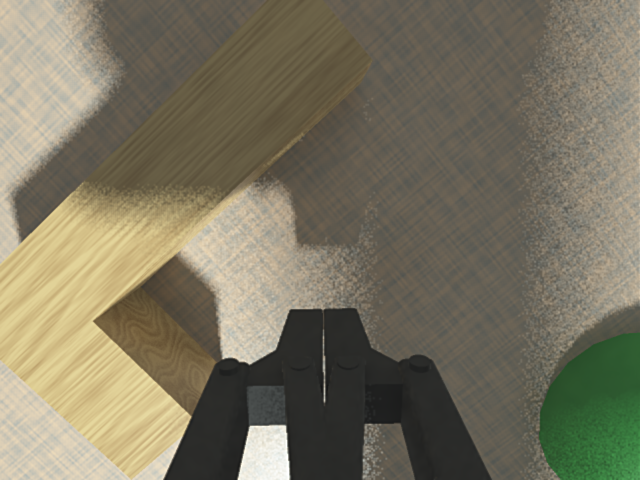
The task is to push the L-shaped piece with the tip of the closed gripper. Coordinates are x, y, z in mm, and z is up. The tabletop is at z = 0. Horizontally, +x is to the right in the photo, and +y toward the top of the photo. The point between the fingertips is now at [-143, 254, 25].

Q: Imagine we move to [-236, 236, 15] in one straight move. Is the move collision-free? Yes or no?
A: No

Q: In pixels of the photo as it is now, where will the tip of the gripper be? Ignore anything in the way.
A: [22, 367]
